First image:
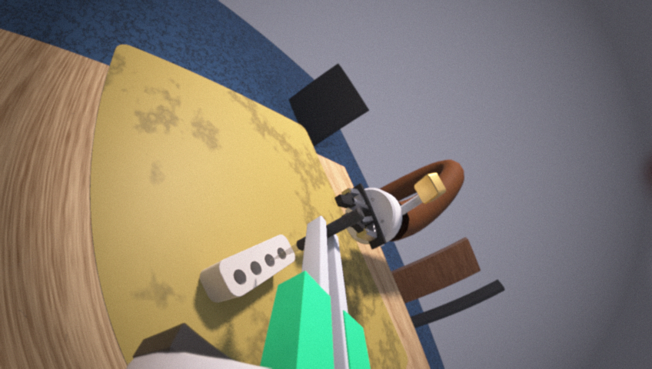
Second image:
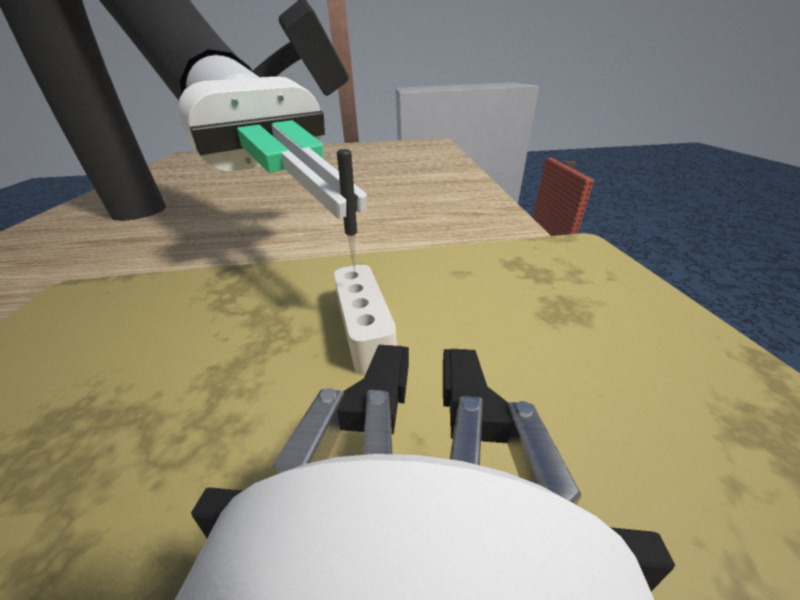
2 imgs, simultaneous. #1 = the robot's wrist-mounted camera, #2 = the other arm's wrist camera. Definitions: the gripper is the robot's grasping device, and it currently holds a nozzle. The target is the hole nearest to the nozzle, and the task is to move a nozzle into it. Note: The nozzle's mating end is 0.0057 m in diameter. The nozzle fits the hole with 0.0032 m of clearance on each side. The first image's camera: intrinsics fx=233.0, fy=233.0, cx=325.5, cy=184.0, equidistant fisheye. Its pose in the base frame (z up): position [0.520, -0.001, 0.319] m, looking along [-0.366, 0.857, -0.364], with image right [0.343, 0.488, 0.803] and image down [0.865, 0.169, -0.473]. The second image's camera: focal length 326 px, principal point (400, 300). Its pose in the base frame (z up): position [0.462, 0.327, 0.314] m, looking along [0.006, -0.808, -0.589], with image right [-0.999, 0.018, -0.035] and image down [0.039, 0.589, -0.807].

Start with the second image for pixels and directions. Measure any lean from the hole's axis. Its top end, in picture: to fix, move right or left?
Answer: left

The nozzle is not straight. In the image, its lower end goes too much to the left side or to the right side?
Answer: left

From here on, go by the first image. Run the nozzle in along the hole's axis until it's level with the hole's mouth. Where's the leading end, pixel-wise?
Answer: (256, 266)

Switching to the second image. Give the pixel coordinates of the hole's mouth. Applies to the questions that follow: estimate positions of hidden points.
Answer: (355, 288)

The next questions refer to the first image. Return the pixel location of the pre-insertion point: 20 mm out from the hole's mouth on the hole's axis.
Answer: (273, 261)

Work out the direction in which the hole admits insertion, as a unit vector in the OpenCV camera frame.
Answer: [-0.80, 0.47, 0.36]

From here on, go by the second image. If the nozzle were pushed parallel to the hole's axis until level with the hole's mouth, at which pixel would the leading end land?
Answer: (357, 289)

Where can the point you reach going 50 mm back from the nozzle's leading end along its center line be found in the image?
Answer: (348, 202)

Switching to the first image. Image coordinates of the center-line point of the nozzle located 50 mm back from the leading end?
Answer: (323, 233)

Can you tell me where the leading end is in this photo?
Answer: (270, 260)

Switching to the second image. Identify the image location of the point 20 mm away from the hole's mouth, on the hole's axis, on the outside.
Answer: (351, 264)

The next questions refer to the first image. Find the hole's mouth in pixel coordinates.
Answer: (256, 268)

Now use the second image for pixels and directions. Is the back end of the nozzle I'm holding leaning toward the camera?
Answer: Yes.

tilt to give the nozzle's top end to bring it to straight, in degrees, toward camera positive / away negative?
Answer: -4°

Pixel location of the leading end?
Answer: (354, 271)
